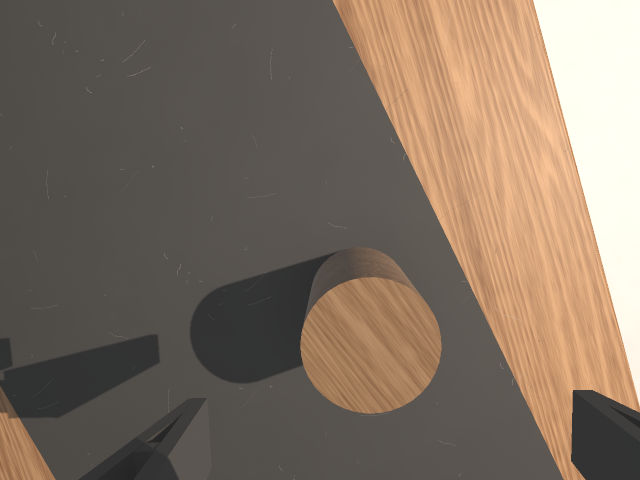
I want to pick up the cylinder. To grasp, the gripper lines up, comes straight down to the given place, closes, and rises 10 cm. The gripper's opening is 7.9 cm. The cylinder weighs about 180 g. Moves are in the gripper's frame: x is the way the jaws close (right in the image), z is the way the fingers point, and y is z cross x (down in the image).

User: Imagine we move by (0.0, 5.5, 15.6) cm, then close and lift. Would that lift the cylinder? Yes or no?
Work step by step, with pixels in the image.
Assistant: Open fingertips: (286, 384) and (432, 381)
Their height above the table: 5.6 cm
Way in: clear.
The fingers overlap it by 4.5 cm from their tips.
They meet a corner or a slope.
That's too steep for friction to hold.
Answer: No
